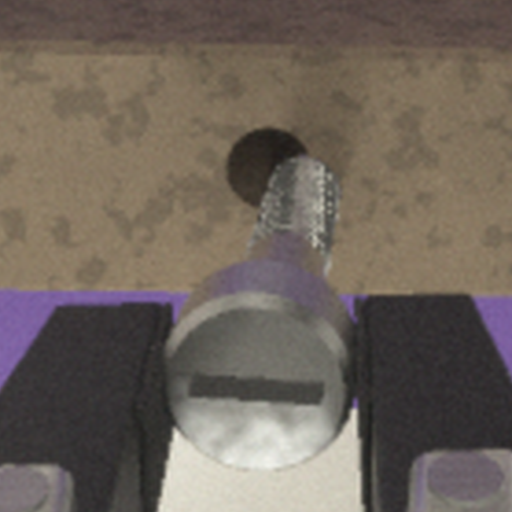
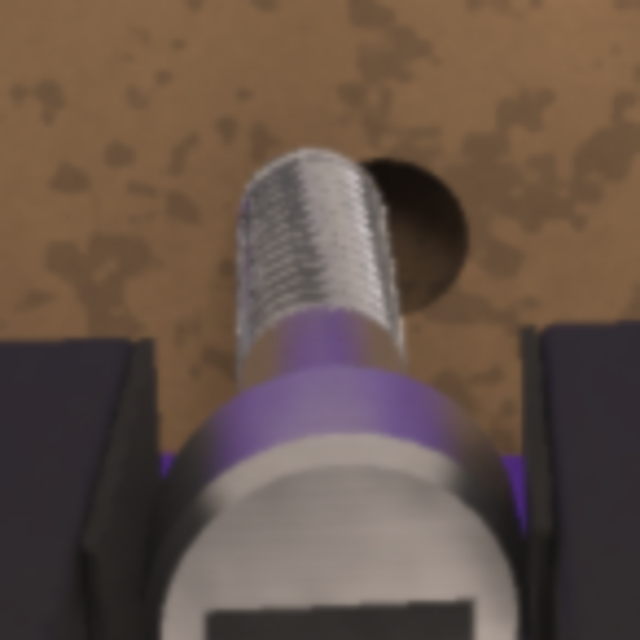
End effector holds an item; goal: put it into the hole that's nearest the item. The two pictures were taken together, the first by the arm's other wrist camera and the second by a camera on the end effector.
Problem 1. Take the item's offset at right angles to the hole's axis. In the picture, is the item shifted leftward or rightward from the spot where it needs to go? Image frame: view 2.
It's shifted leftward.

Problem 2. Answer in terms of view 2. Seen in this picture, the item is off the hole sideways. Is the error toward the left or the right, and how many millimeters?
Toward the left, 4 mm

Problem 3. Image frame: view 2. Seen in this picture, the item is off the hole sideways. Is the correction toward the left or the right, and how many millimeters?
Toward the right, 4 mm

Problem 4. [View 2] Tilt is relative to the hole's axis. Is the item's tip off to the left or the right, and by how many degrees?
The left, 5.1°

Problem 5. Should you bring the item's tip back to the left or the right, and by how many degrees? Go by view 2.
The right, 5.1°

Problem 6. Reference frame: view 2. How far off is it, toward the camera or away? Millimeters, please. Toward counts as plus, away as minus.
+2 mm

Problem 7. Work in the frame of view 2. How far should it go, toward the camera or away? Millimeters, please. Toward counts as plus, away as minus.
-2 mm

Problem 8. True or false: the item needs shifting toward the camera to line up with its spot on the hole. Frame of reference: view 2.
False
